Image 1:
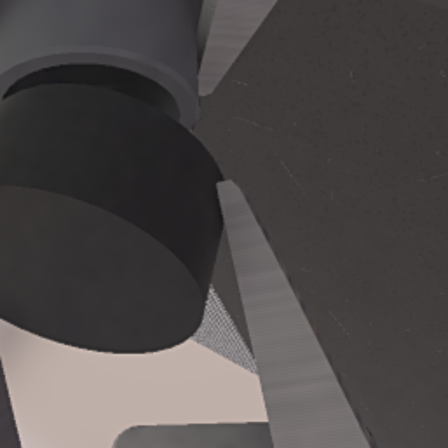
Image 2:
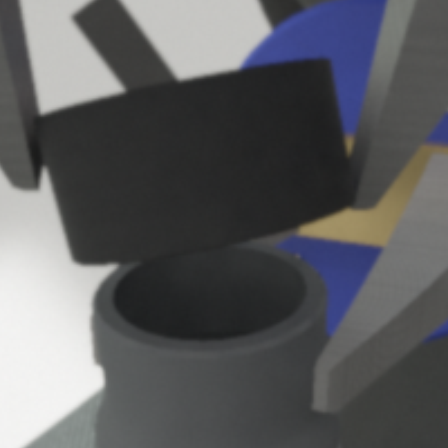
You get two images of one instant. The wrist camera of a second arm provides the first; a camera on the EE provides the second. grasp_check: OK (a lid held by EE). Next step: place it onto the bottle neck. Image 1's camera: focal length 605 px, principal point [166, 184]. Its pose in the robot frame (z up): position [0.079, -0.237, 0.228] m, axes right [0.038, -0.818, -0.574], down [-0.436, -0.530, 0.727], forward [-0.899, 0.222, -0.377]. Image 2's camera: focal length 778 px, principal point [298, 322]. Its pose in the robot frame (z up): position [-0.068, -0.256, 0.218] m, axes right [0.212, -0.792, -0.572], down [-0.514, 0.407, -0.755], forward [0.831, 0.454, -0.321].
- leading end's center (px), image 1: [103, 182]
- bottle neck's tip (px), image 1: [91, 117]
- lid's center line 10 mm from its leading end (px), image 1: [77, 244]
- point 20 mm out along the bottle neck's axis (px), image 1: [85, 261]
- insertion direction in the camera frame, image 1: [-0.02, -0.90, 0.44]
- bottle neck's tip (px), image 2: [210, 288]
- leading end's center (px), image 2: [215, 229]
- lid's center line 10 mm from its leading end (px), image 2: [195, 141]
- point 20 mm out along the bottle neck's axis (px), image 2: [200, 127]
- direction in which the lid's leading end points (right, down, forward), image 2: [0.20, 0.95, 0.25]
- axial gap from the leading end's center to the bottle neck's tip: 8.8 mm
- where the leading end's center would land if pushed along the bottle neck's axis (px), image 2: [219, 296]
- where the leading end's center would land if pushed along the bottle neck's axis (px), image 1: [104, 124]
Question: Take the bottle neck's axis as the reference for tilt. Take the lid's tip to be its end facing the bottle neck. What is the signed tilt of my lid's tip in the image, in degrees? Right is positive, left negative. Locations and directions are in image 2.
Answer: 9.3°
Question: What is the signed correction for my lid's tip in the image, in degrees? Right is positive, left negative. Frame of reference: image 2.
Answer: -9.3°
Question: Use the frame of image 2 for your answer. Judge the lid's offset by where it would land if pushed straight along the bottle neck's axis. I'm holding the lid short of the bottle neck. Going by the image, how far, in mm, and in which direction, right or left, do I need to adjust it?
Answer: 1.0 mm, left
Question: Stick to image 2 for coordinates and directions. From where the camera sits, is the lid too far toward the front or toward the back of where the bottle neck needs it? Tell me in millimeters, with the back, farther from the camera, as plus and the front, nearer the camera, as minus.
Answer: -2.0 mm
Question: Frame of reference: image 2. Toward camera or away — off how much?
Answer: 2.0 mm toward the camera.
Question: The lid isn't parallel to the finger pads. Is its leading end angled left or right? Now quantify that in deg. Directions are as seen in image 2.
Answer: 15.2° right
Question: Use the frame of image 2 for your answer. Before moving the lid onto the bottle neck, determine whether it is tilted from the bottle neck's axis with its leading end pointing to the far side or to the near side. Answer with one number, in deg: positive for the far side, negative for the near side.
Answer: -18.5
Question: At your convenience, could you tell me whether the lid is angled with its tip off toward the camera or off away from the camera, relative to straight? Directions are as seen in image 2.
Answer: Toward
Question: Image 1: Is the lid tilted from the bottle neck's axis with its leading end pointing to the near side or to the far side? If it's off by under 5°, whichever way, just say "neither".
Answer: far side
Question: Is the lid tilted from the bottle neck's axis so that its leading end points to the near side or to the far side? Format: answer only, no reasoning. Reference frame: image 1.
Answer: far side
